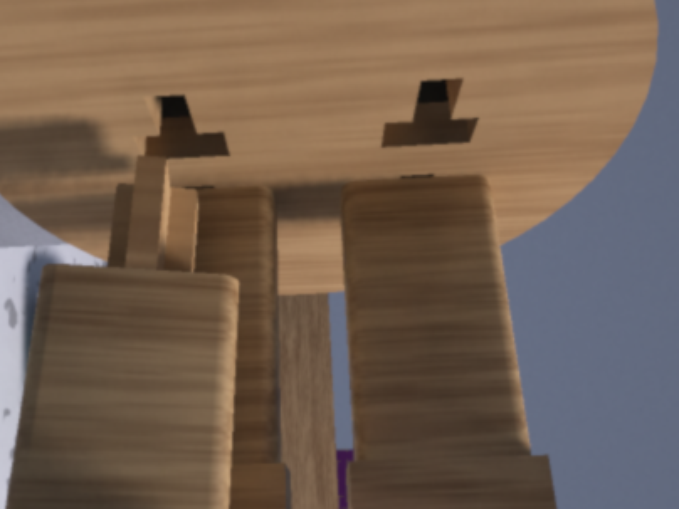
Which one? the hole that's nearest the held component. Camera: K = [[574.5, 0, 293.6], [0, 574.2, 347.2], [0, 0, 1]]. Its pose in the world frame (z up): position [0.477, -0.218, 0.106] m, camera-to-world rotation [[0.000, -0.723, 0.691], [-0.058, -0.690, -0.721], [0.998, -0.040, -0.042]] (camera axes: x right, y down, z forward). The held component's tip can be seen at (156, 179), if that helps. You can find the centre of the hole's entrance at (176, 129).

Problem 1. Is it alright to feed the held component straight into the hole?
No. Roll the held component 11 deg counterclockwise, as seen from its rear end. Shift the held component 1.9 mm right and 2.6 mm to the near side. Then push it straight in.
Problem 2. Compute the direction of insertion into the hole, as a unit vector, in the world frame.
[0.90, 0.44, 0.00]
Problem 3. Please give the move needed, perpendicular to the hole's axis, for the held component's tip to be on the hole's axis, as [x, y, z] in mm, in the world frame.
[-0.9, 1.8, 2.5]
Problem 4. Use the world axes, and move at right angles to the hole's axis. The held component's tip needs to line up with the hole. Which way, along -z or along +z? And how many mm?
2.5 mm +z
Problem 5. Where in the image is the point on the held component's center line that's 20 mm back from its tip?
(139, 353)
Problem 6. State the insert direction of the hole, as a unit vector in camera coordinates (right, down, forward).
[-0.03, -0.95, 0.31]
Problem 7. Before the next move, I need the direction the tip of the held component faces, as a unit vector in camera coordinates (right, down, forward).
[0.01, -0.96, 0.29]
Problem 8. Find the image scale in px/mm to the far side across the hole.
6.0
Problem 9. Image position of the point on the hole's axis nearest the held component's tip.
(174, 167)
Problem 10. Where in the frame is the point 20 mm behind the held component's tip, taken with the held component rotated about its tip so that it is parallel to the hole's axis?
(146, 352)
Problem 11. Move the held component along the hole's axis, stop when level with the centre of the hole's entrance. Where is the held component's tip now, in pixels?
(158, 142)
